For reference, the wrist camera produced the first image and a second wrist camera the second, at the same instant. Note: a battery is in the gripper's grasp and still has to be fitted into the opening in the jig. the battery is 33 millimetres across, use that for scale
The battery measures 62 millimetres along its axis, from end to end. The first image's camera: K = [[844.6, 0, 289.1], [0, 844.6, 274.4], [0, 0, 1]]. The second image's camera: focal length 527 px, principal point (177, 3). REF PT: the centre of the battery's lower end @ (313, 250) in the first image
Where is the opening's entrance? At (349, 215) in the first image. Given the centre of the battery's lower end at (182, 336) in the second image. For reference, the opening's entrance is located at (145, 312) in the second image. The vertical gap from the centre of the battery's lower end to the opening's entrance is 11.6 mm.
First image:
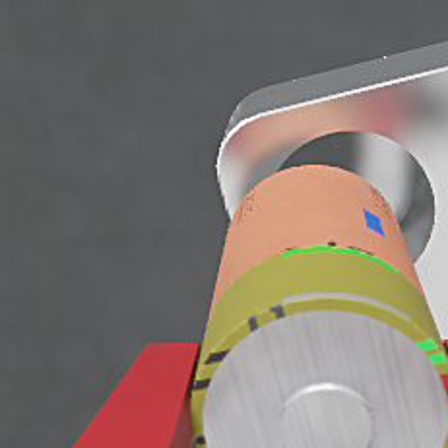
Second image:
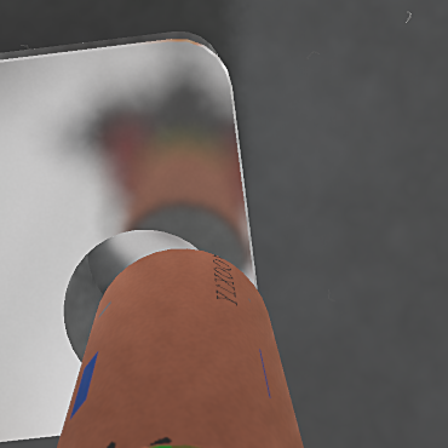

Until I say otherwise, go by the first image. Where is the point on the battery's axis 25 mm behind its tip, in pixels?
(317, 303)

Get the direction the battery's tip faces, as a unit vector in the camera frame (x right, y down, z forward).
[0.00, -0.37, 0.93]

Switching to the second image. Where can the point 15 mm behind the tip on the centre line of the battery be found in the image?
(181, 397)

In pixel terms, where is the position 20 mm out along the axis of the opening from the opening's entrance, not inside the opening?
(136, 381)

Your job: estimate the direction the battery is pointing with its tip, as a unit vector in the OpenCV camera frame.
[0.02, 0.00, 1.00]

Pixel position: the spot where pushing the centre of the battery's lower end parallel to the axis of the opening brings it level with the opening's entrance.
(182, 301)

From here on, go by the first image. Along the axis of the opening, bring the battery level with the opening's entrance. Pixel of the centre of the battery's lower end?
(312, 230)

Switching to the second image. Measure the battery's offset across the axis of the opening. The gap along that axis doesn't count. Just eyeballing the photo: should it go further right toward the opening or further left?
It should go further left.

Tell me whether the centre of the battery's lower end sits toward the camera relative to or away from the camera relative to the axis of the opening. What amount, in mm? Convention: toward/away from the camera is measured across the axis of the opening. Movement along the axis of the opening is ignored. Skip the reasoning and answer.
Toward, 3 mm

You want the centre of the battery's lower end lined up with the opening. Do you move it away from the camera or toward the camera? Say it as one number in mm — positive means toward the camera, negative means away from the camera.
-3

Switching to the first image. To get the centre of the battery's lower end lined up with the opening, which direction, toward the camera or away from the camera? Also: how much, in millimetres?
Toward, 2 mm
